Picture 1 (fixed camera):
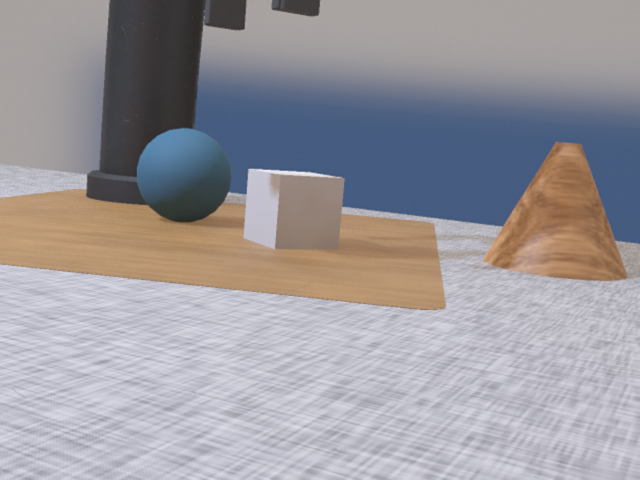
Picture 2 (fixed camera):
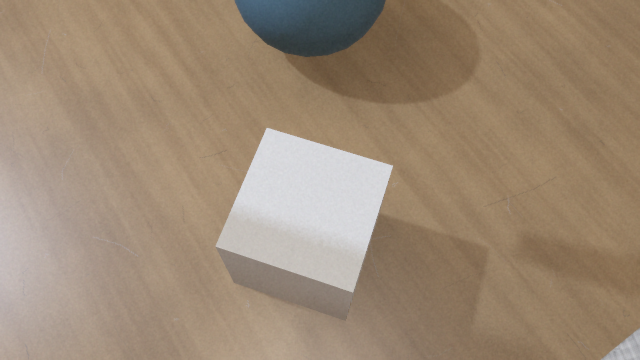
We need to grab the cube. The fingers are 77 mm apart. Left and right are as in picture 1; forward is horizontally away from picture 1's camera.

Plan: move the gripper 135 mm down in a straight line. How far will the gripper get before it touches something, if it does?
About 117 mm
